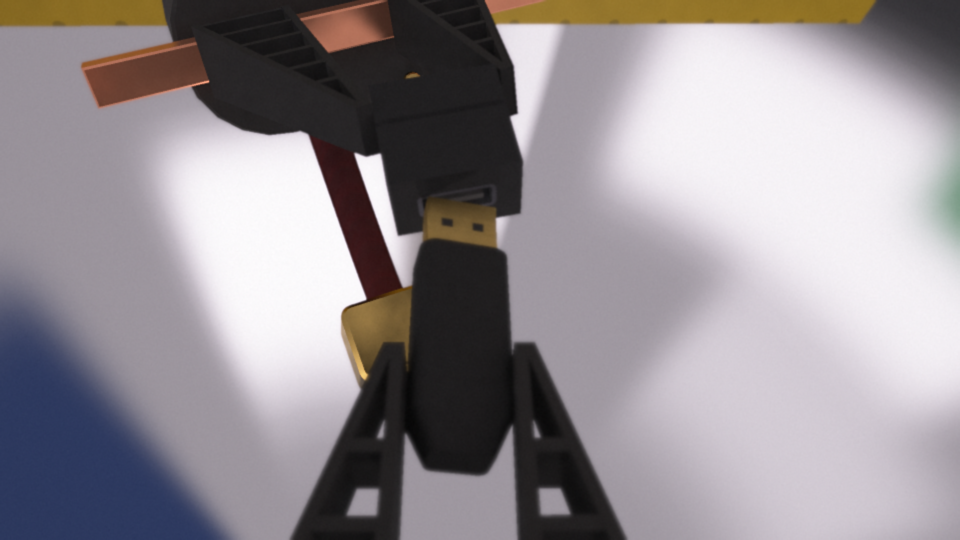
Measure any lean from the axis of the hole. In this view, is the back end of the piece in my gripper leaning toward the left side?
Yes
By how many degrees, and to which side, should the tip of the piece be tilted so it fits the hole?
9° to the left
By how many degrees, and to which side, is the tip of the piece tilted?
9° to the right
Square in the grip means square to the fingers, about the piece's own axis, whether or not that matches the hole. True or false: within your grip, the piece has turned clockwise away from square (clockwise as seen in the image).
True
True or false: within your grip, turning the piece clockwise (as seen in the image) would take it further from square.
True
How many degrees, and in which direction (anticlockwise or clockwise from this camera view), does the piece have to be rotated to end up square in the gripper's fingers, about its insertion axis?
13°, anticlockwise
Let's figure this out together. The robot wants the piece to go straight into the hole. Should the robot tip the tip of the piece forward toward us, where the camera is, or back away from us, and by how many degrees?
Forward toward us, 12 degrees.
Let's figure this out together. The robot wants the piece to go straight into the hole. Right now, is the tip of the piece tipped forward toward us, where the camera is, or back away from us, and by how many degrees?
Back away from us, 12 degrees.
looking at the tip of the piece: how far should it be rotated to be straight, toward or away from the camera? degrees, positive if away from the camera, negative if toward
-12°
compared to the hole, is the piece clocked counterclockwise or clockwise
clockwise
